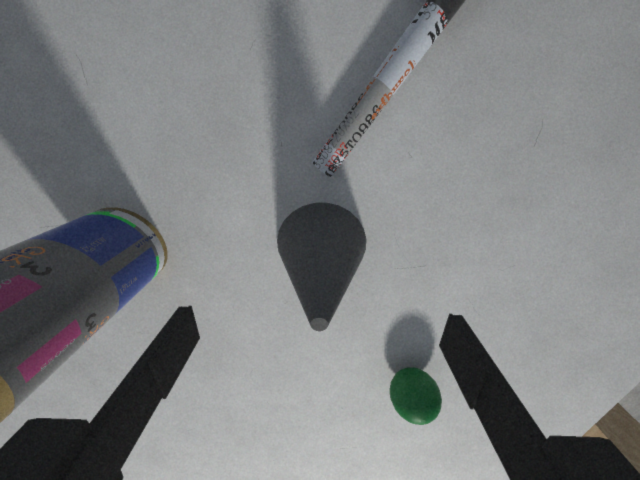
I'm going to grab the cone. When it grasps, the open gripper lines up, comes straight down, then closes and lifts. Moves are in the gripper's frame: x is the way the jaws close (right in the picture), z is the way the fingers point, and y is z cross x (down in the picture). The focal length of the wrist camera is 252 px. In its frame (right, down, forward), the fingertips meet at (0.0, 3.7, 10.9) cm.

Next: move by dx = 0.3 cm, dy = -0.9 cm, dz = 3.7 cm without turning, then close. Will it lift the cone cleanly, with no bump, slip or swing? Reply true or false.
false

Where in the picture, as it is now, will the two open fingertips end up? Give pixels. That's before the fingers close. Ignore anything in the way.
(230, 260) and (425, 266)

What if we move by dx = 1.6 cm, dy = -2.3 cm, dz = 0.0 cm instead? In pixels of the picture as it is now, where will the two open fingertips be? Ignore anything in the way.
(224, 280) and (497, 288)

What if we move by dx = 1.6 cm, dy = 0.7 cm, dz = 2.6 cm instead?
(250, 297) and (449, 303)

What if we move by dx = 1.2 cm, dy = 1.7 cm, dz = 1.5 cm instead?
(239, 325) and (446, 332)

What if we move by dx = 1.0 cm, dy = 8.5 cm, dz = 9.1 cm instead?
(272, 318) and (390, 322)
